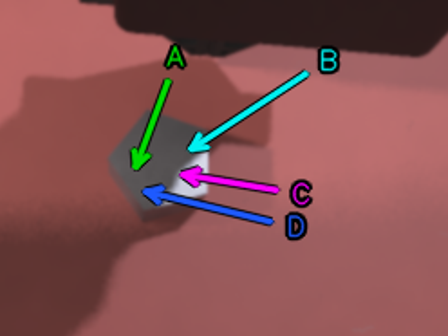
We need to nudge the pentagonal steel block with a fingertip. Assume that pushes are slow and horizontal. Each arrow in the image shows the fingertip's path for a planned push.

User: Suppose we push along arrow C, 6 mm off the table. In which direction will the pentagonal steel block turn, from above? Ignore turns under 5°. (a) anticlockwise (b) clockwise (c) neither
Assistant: c
